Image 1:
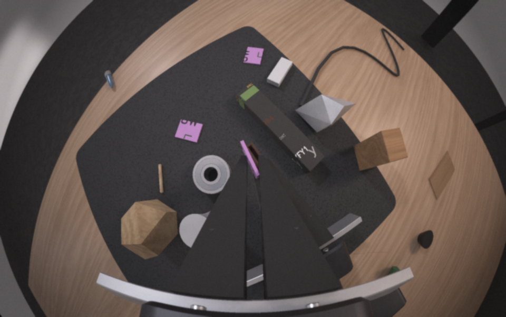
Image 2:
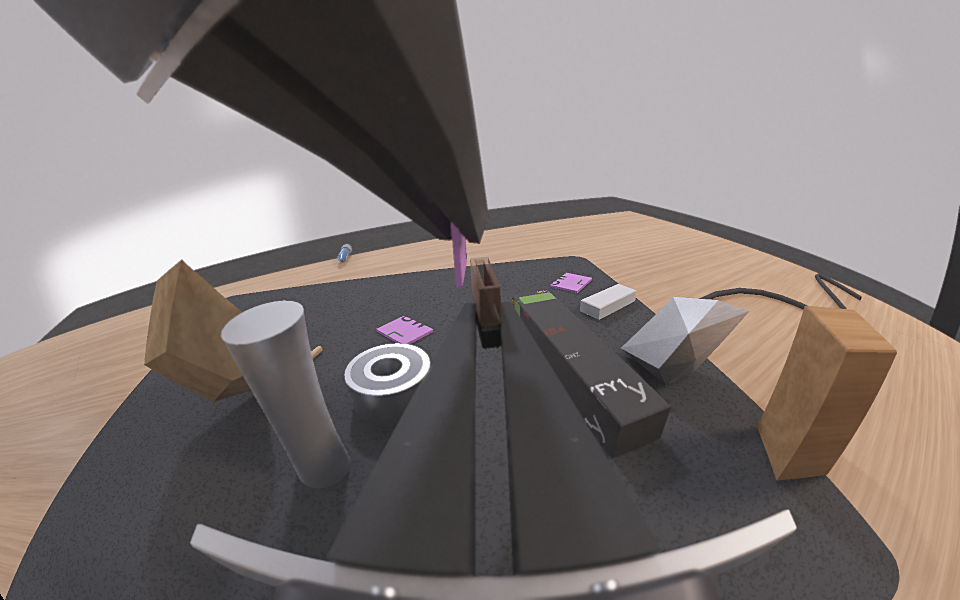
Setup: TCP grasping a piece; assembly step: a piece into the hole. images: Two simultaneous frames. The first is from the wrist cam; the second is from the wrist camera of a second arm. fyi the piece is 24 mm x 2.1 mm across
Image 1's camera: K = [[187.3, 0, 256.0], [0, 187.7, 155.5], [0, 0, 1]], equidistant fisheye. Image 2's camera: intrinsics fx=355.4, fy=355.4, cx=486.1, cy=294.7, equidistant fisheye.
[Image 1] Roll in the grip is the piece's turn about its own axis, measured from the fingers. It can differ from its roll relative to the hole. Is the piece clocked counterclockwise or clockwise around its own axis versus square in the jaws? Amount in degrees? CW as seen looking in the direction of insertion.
counterclockwise, 25 degrees
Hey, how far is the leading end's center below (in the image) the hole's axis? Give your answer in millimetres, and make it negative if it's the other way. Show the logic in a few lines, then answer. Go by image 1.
Leading end at [250, 164], hole at [258, 158]
Gap along the axis ≈ 0.2 mm
Pushed straight in, it lands at [250, 164]
Its miss has a component of 5.6 px down in the image
Scale that way ≈ 1.27 px/mm
Offset = 5.6 / 1.27 = 4.4 mm
So: 4.4
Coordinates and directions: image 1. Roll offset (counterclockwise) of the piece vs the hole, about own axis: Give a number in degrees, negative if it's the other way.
-9
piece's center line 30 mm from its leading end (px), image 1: [250, 158]
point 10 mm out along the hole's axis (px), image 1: [259, 156]
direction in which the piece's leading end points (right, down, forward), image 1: [-0.02, 0.17, 0.99]
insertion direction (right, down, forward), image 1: [-0.02, 0.17, 0.98]
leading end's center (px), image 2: [462, 272]
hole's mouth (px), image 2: [483, 271]
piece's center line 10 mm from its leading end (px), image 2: [460, 245]
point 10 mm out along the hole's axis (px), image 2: [482, 243]
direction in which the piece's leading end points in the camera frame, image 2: [0.04, 0.90, 0.44]
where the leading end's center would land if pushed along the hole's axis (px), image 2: [462, 273]
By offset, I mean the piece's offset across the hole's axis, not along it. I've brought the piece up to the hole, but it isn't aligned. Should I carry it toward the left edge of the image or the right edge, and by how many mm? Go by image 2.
The right edge, 7.6 mm
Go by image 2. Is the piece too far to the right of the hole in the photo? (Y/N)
N
